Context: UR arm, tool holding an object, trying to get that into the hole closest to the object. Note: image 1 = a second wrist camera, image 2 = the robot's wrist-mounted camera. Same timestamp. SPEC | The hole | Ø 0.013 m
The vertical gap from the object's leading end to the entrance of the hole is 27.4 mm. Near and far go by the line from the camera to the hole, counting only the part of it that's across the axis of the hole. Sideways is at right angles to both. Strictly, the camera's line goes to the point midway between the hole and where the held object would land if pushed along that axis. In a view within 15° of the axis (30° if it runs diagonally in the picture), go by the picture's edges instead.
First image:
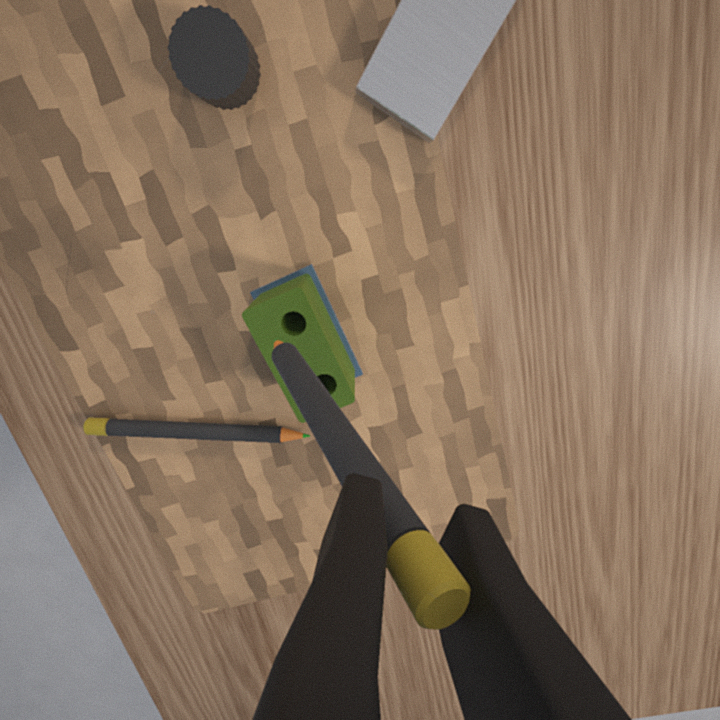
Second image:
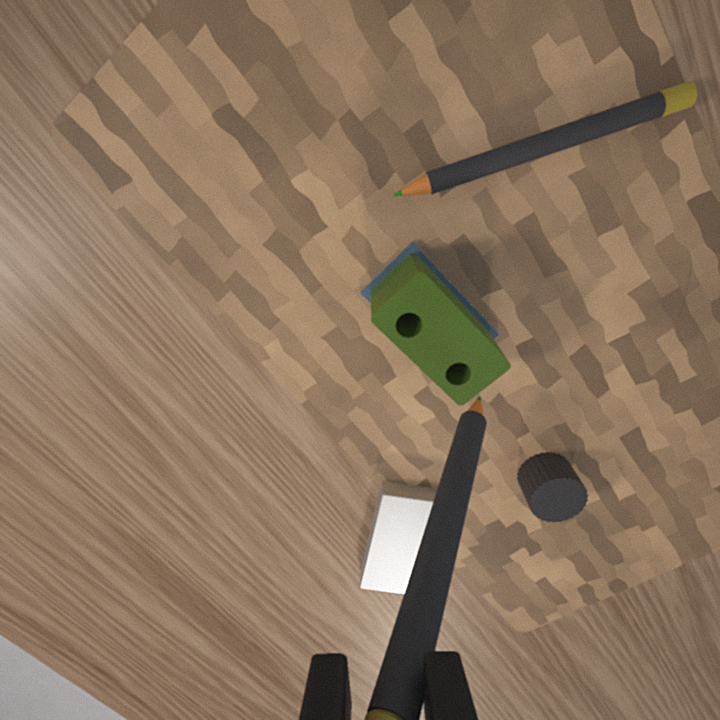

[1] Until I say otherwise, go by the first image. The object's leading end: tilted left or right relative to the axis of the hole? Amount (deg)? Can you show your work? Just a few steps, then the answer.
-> Leading end at (275, 340)
50 mm back along its center line: (304, 386)
If it were straight, that would be at (252, 384)
The difference has a component of 48.0 px right
At about 2.87 px/mm, that's 48.0 / 2.87 = 16.7 mm
Its back end leans asin(16.7 / 50) = 20° that way, so its leading end points left
Answer: 20° left
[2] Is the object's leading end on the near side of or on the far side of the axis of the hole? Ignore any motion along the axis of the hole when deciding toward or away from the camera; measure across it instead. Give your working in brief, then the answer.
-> The first image: leading end at (275, 340), hole at (293, 323)
The second image: leading end at (479, 397), hole at (458, 374)
Let g be the gap along the axis, d the offset away from the first image's camera, and s the offset to the right in the first image
s ≈ -4.0 mm
In the first image it looks 10.4 mm out along the axis: 0.29 g + 0.96 d + 0.03 s = 10.4
In the second image it looks 13.2 mm out along the axis: 0.49 g - 0.74 d - 0.46 s = 13.2
Solving: g = 27.3 mm, d = 2.7 mm
Answer: far side
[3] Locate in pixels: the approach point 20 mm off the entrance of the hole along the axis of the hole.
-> (288, 335)
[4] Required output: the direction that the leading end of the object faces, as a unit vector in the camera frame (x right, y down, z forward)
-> [-0.37, -0.36, 0.86]
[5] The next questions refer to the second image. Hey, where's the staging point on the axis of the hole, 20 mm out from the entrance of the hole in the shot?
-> (466, 393)
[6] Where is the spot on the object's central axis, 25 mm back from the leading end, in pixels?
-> (470, 430)
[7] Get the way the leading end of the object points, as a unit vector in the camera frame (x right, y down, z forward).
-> [0.36, -0.47, 0.80]
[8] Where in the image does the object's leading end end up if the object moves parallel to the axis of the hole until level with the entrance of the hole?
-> (467, 370)
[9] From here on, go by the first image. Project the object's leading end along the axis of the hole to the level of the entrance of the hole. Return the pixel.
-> (284, 324)
